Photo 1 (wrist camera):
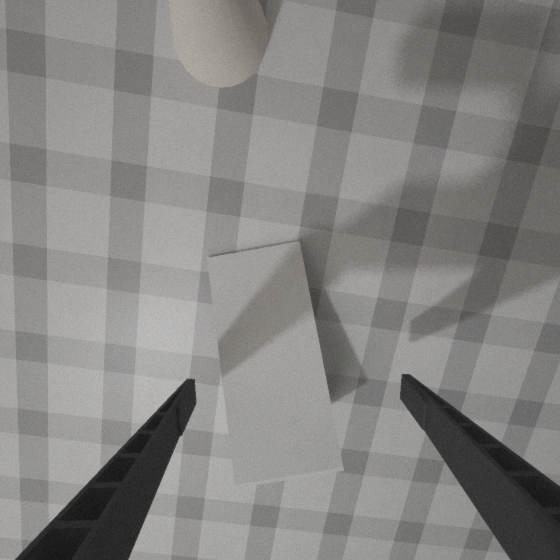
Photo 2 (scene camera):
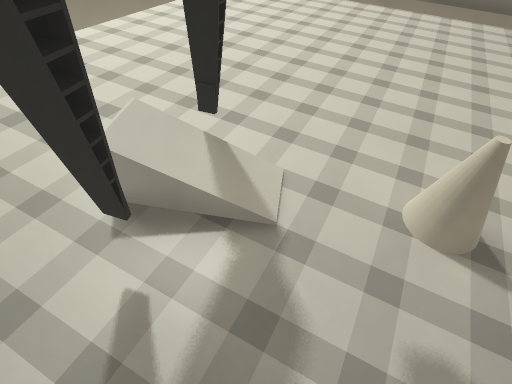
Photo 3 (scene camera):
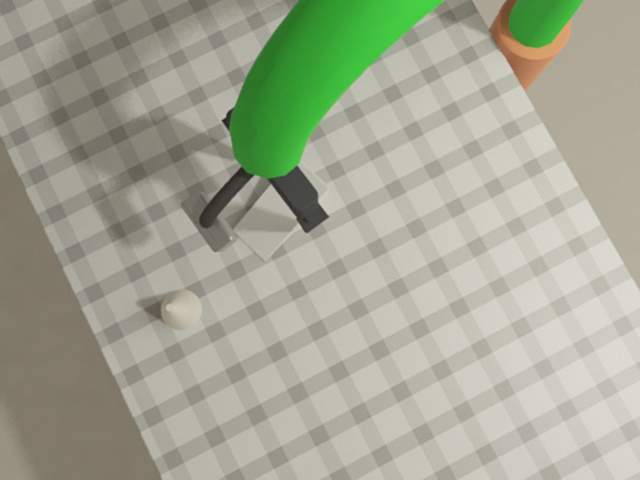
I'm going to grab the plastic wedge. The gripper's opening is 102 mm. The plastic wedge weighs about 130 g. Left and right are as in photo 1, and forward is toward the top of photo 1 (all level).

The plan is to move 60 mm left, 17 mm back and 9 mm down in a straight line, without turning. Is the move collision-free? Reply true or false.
false
